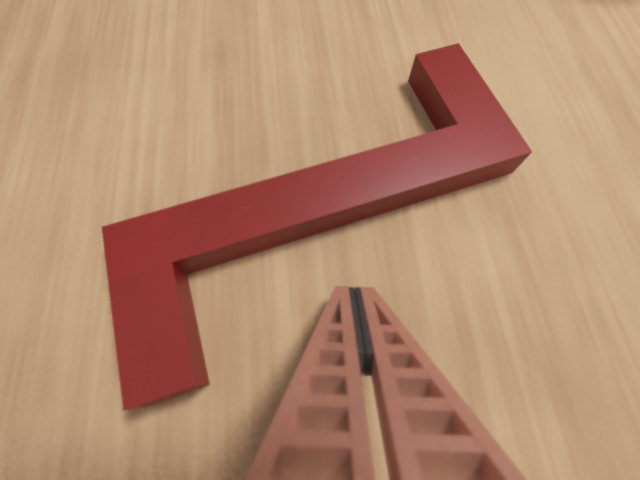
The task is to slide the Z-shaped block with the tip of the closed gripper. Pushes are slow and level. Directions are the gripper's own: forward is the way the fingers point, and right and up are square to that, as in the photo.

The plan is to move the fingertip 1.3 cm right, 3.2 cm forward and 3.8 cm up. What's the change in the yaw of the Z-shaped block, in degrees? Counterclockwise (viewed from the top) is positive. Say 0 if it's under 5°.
9
